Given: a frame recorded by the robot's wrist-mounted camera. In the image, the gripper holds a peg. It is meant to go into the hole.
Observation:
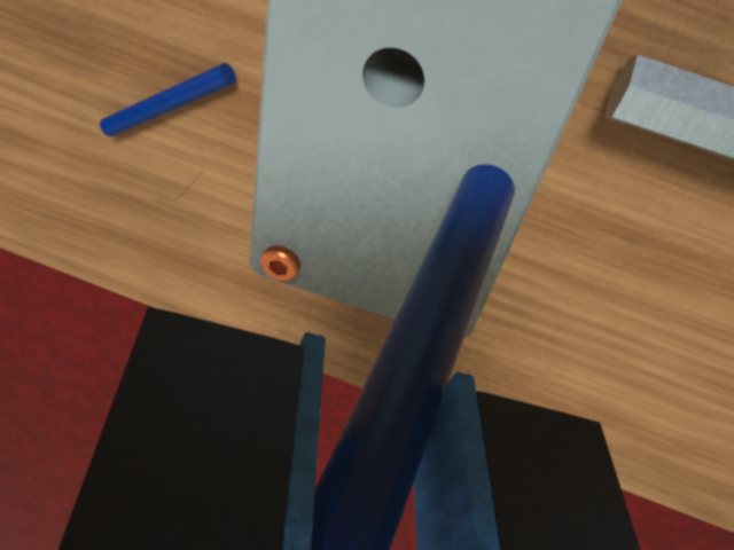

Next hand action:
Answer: Tilt the peg's back end 5° right, pivoting on its tip. Move the peg 15 mm left and 6 mm closer to the camera. Then slide it straight in.

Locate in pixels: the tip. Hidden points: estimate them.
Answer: (487, 188)

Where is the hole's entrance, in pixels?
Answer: (393, 78)

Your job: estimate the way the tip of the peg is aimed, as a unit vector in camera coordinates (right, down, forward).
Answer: [0.34, -0.61, 0.72]

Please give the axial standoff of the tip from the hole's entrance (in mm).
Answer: 5 mm

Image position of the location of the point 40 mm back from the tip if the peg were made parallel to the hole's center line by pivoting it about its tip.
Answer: (415, 490)

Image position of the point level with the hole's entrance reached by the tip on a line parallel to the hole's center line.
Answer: (493, 164)
